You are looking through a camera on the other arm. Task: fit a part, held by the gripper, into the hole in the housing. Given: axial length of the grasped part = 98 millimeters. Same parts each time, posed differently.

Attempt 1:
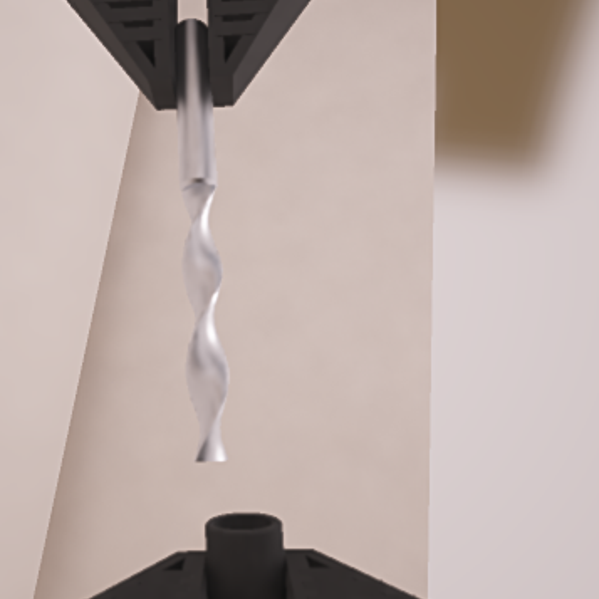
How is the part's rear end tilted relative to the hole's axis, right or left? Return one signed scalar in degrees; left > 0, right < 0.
+1

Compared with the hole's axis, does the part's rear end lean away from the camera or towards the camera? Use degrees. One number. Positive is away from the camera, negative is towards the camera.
+6

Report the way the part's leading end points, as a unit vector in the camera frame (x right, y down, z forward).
[0.05, 0.93, -0.35]

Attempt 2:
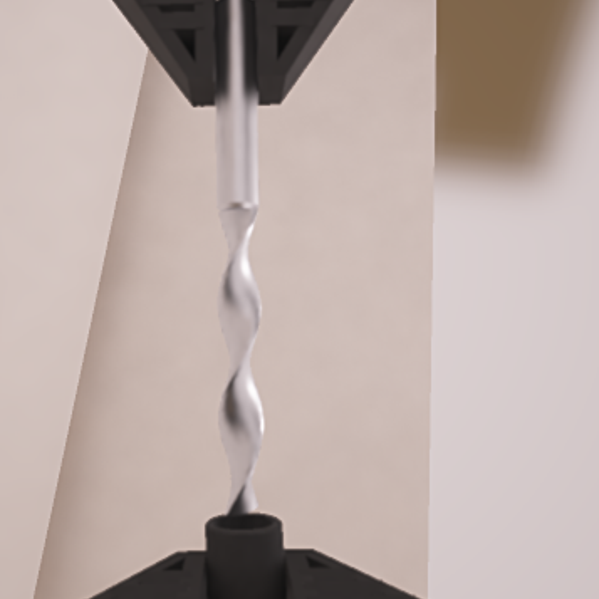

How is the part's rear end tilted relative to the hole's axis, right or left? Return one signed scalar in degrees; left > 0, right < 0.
-2

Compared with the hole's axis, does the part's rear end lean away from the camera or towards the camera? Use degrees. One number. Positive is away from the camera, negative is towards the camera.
-6

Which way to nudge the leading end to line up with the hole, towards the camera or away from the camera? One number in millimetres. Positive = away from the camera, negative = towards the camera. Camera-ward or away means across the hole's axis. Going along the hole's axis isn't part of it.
-2

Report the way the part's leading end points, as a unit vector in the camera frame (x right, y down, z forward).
[0.00, 0.99, -0.15]

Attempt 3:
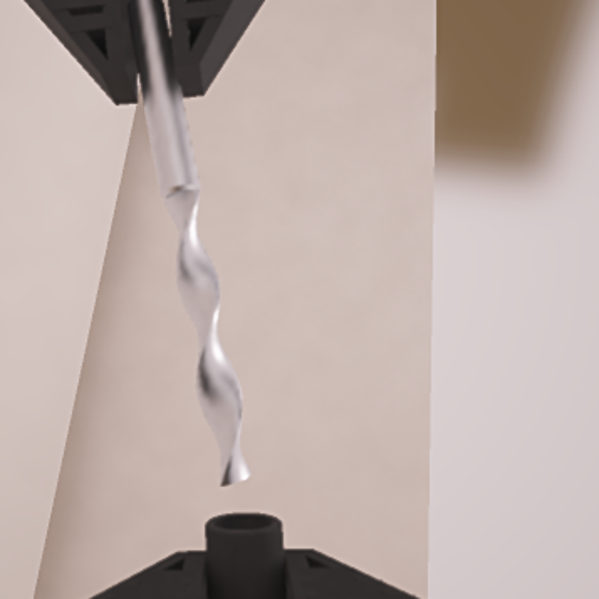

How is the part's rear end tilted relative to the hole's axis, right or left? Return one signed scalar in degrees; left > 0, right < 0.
+9

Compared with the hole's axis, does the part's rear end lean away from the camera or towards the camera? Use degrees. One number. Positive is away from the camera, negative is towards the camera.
-3

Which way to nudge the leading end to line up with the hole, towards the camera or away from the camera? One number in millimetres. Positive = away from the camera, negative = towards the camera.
-1

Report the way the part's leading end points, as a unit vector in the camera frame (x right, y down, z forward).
[0.19, 0.96, -0.20]

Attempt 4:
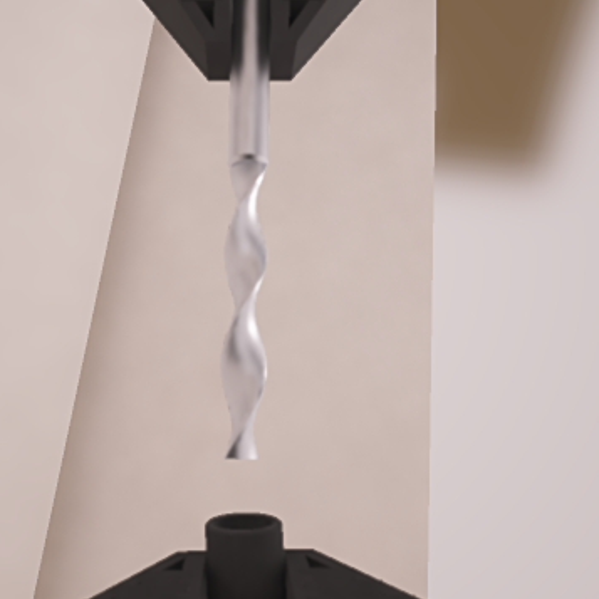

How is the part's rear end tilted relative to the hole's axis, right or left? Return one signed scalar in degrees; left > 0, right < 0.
-4

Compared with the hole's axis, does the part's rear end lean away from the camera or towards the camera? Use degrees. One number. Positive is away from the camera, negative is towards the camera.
+4

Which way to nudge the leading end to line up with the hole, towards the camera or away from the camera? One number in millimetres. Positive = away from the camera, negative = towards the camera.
+6

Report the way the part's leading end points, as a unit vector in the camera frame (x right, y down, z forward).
[-0.04, 0.95, -0.31]
